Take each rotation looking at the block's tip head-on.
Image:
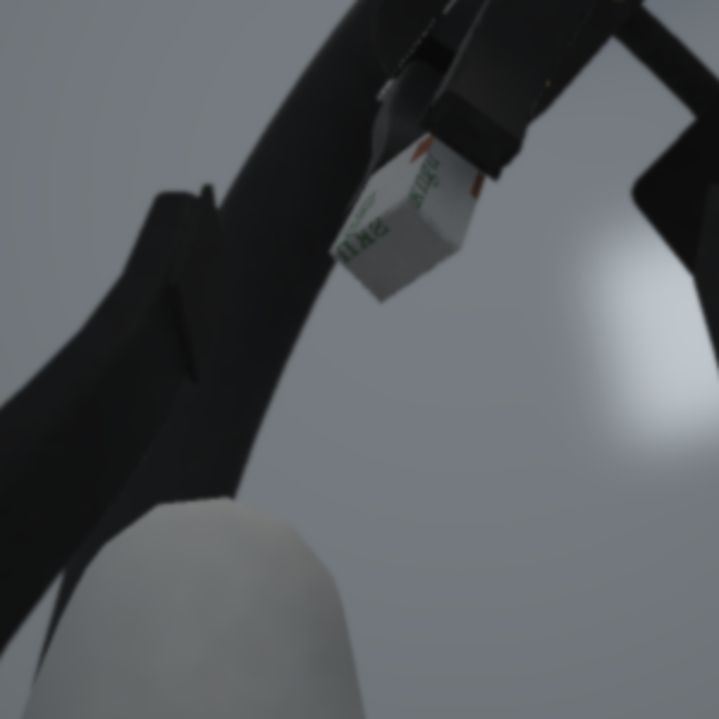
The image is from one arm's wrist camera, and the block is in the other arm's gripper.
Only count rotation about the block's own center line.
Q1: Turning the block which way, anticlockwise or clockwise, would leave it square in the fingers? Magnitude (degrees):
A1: Anticlockwise, 12°
